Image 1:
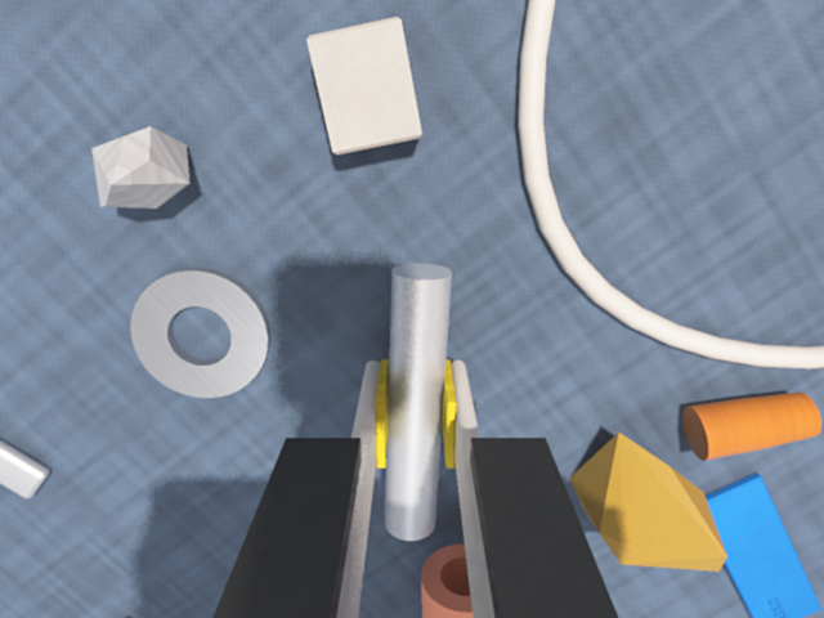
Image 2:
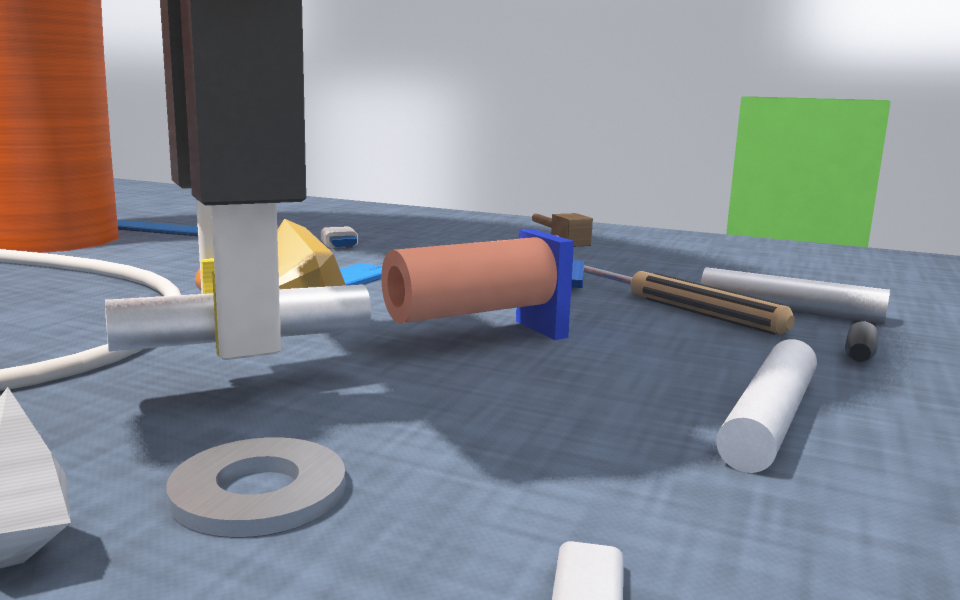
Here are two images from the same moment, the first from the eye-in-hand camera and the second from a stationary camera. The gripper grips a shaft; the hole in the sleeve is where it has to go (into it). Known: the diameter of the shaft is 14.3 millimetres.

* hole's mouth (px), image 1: (465, 575)
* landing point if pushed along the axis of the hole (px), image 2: (415, 300)
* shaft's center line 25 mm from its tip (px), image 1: (413, 446)
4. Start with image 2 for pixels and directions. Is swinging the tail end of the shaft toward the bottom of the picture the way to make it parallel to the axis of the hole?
yes
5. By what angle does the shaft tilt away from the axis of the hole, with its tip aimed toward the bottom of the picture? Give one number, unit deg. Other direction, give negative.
3
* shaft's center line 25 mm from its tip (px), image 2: (284, 312)
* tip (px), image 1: (409, 521)
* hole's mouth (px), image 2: (395, 286)
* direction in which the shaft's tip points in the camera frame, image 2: [0.90, -0.06, 0.43]
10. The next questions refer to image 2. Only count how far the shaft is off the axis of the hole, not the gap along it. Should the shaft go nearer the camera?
No
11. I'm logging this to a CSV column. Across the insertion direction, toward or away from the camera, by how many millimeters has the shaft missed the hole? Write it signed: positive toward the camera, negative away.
15
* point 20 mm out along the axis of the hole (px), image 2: (340, 292)
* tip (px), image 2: (363, 307)
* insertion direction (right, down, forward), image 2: [0.87, -0.11, 0.48]
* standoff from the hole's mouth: 18 mm
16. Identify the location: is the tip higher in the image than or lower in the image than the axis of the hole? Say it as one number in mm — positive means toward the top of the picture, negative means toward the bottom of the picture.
-5
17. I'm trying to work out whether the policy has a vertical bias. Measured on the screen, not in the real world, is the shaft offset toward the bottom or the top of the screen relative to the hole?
Bottom
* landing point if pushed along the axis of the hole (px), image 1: (411, 573)
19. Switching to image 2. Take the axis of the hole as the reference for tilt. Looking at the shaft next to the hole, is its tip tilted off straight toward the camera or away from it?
Its tip is tilted off toward the camera.
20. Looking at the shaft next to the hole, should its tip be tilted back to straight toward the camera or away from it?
Its tip should be tilted back away from the camera.
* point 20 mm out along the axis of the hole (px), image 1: (465, 518)
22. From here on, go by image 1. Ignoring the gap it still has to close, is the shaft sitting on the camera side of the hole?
No
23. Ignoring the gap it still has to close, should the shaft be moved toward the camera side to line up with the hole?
Yes
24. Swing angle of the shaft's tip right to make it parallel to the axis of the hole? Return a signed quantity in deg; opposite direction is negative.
4
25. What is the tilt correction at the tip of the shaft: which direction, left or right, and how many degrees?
Right, 4°
